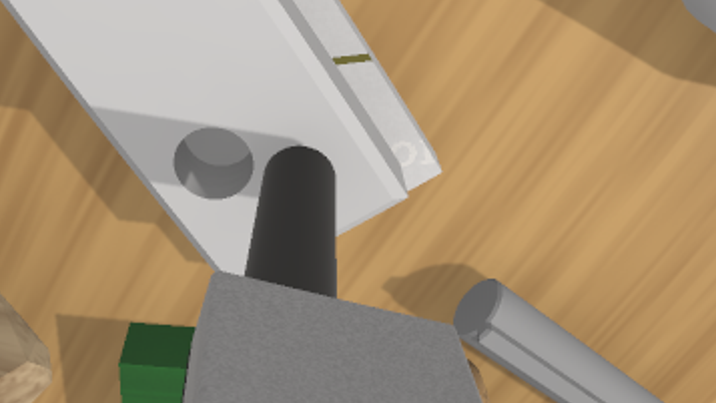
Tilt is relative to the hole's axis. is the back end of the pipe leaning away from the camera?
no
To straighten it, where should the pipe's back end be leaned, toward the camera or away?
It should be leaned away from the camera.
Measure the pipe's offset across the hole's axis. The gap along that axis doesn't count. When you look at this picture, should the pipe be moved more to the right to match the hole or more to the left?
left
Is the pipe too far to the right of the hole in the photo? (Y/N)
Y
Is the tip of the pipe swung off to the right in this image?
Yes.
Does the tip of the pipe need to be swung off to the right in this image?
No.
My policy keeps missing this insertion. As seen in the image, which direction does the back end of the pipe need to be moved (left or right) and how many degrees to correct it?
Right, 2.6 degrees
